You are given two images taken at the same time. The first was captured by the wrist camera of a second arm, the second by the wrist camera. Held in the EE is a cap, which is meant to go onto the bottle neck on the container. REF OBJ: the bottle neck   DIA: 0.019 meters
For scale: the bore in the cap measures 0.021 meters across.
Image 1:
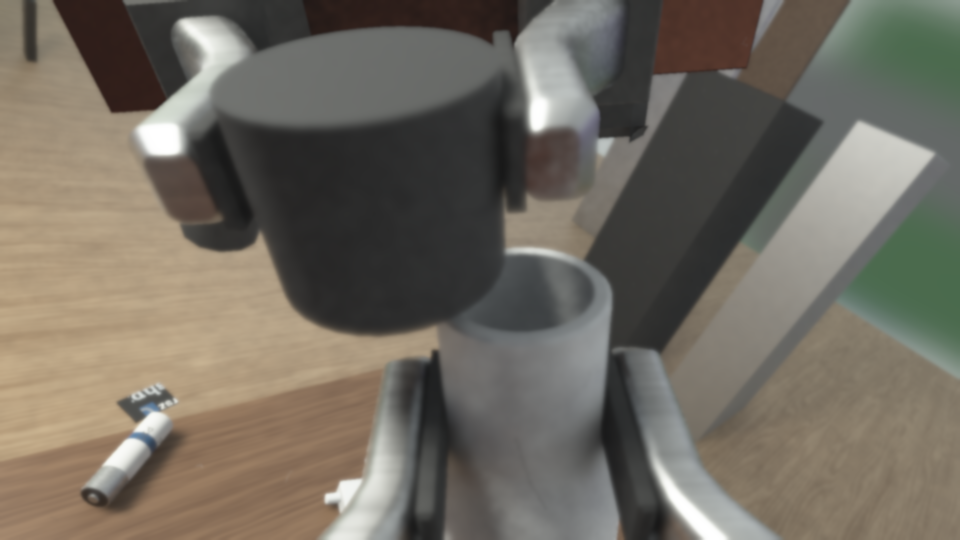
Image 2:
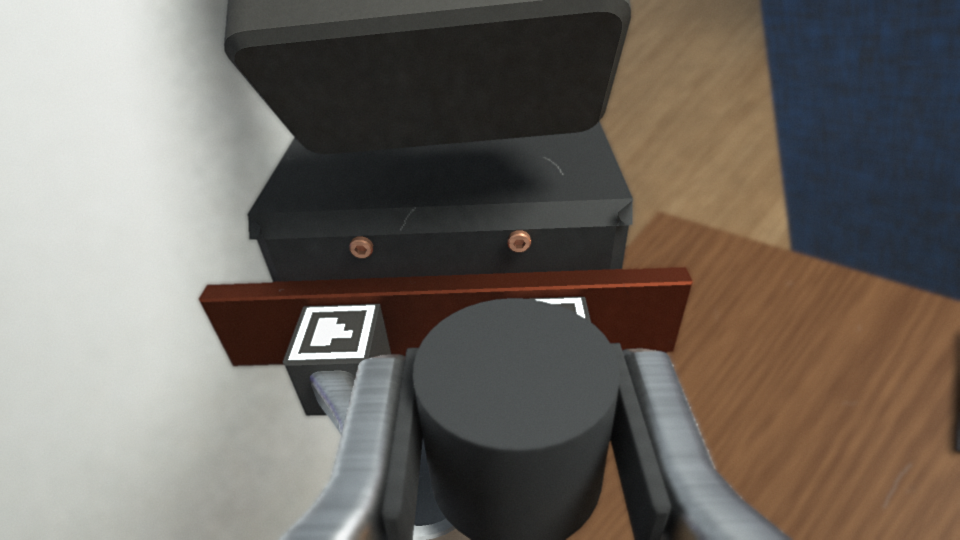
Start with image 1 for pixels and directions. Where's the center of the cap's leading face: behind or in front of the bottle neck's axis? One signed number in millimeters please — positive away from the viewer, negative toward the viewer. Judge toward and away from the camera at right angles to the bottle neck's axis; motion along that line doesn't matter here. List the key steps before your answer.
Image 1: leading end at [395, 258], bottle neck at [521, 288]
Image 2: leading end at [515, 466], bottle neck at [423, 469]
Let g be the gap along the axis, d the offset away from image 1's camera, and s the offset to the right in image 1
s ≈ -13.1 mm
In image 1 it looks 3.4 mm out along the axis: 0.84 g + 0.53 d + 0.07 s = 3.4
In image 2 it looks -3.3 mm out along the axis: 0.44 g - 0.87 d + 0.2 s = -3.3
Solving: g = 3.5 mm, d = 2.6 mm
Answer: 2.6

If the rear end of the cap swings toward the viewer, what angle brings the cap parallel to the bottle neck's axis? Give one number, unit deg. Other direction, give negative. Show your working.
If it were straight, the cap would be seen about 62° from end-on
It's seen about 53° from end-on
Its rear end leans 62 - 53 = 9° toward the viewer, so its leading end points away from the viewer
Answer: -9

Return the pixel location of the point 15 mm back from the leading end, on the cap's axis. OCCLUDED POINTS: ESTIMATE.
[370, 126]

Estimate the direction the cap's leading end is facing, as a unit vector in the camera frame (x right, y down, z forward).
[0.05, 0.78, 0.63]

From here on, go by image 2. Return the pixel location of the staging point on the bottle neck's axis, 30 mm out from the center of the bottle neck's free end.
[390, 341]

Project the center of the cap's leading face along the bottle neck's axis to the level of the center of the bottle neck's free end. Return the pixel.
[515, 477]

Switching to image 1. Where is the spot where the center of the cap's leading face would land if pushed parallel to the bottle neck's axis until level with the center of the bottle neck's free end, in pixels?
[400, 286]

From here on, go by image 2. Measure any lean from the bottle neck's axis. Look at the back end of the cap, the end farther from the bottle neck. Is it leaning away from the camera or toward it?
Away
